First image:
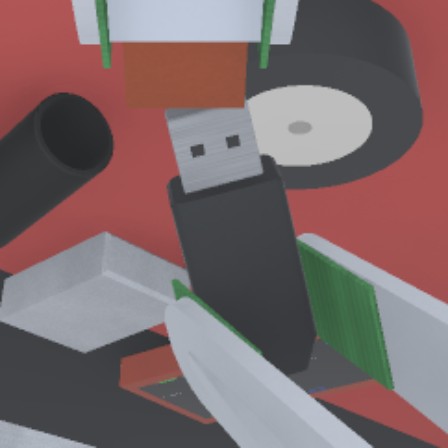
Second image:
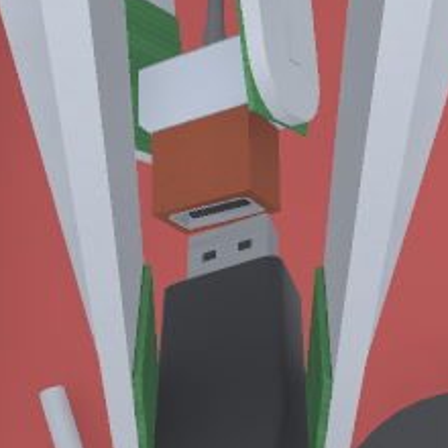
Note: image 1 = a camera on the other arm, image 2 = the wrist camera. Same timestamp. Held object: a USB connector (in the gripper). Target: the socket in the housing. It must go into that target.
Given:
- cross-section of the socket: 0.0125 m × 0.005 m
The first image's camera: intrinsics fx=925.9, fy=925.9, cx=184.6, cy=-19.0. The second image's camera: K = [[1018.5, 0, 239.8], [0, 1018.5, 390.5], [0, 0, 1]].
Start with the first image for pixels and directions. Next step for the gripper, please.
Tilt the USB connector's rear end 13° left and 25° to the far side, pivoting on its tip. Turn it 9° counterclockwise, as seen from its rear end. Move the USB connector 2.9 mm left. Then push it straight in.

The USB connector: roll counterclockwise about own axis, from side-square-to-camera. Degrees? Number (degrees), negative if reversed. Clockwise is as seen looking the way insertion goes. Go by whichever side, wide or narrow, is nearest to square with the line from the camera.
-2

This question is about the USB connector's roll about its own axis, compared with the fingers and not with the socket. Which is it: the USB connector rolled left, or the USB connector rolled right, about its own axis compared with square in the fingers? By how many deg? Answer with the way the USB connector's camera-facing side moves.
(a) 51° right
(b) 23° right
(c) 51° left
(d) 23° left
d
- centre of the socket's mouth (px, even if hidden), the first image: (185, 85)
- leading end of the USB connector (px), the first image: (204, 104)
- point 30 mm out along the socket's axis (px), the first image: (185, 214)
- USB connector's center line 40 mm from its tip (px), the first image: (261, 337)
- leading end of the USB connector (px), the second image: (233, 235)
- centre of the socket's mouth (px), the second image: (216, 213)
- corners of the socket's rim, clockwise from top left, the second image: (170, 216), (244, 197), (262, 209), (189, 227)
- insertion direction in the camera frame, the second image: [-0.01, -0.97, 0.23]
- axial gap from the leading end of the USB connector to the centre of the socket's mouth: 4.0 mm
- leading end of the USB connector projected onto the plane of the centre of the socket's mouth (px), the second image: (233, 208)
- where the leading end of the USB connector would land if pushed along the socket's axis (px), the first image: (205, 85)
